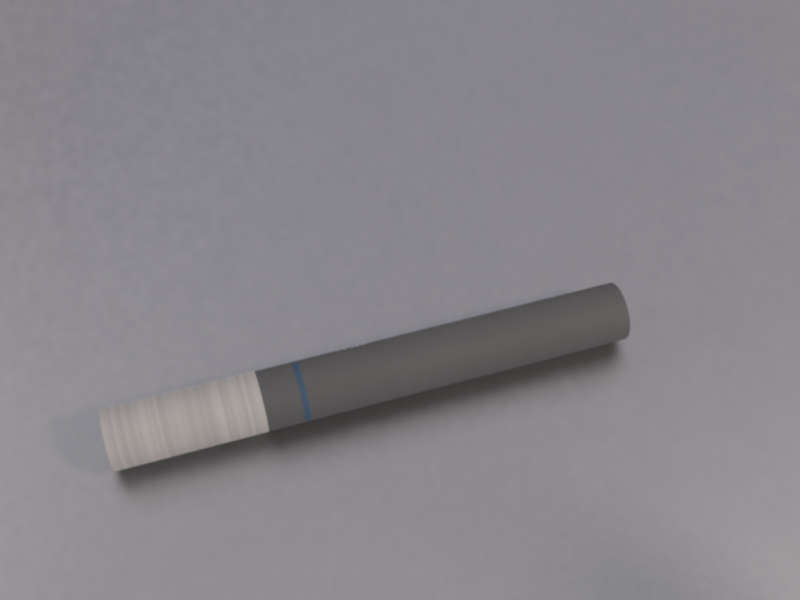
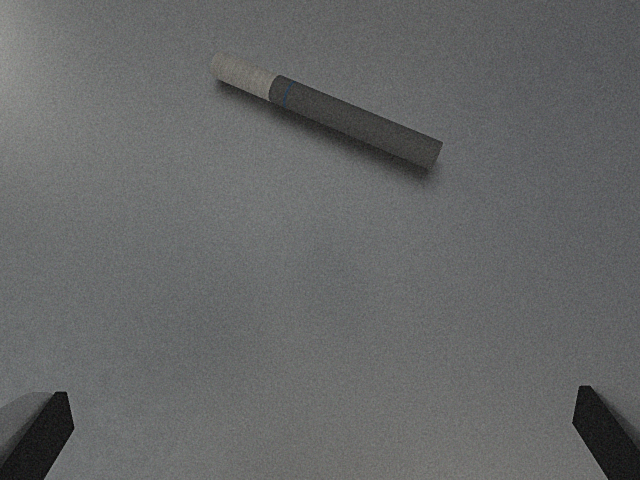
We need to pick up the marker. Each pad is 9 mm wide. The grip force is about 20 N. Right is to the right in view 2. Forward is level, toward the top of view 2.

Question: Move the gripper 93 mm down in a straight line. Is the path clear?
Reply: Yes
